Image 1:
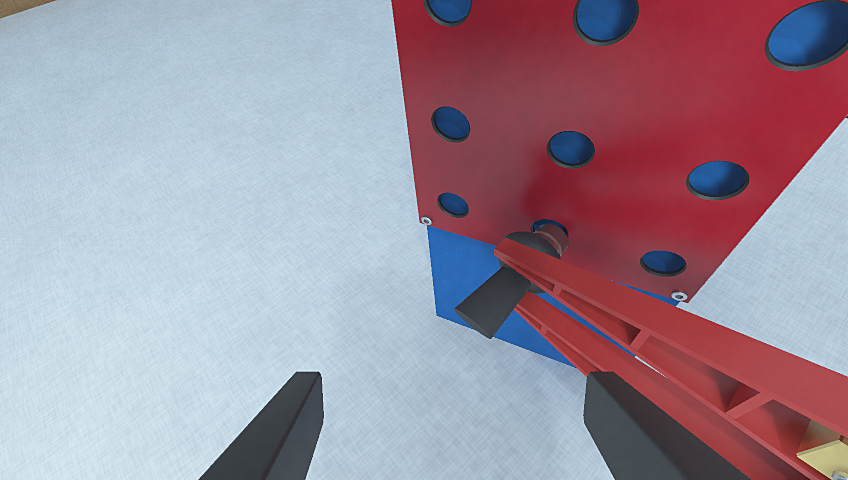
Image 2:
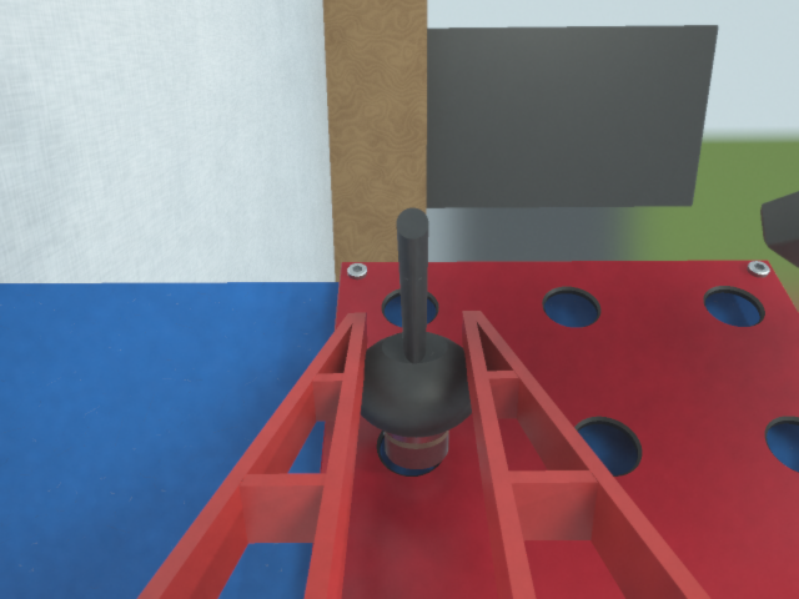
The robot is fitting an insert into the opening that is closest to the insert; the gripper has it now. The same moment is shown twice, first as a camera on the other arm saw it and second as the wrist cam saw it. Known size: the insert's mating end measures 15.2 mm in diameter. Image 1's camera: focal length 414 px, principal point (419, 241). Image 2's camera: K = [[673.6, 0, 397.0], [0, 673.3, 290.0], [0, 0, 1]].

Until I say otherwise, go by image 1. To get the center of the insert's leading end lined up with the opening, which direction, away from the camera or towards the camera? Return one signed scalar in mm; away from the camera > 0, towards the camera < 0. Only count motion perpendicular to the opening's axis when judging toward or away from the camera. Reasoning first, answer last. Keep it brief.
Image 1: tip at (554, 236), opening at (549, 232)
Image 2: tip at (416, 449), opening at (411, 445)
Let g be the gap along the axis, d the offset away from image 1's camera, and s the offset to the right in image 1
s ≈ 2.6 mm
In image 1 it looks 1.0 mm out along the axis: 0.76 g + 0.65 d - 0.01 s = 1.0
In image 2 it looks 1.3 mm across the axis (right is positive): -1.0 d - 0.04 s = 1.3
Solving: g = 2.6 mm, d = -1.4 mm
=> 1.4
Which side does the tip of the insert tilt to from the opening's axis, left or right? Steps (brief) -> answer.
Tip at (554, 236)
50 mm back along its center line: (483, 311)
If it were straight, that would be at (521, 331)
The difference has a component of 43.3 px left
At about 2.63 px/mm, that's 43.3 / 2.63 = 16.5 mm
Its rear end leans asin(16.5 / 50) = 19° that way, so its tip points right
=> Right
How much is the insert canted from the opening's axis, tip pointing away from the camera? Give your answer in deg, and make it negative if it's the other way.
-2
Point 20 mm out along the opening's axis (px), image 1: (537, 266)
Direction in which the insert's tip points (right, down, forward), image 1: [0.69, -0.61, 0.38]
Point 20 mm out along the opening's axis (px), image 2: (411, 395)
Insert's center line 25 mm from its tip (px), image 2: (415, 358)
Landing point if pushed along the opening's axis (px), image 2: (416, 455)
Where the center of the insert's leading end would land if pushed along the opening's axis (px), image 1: (555, 232)
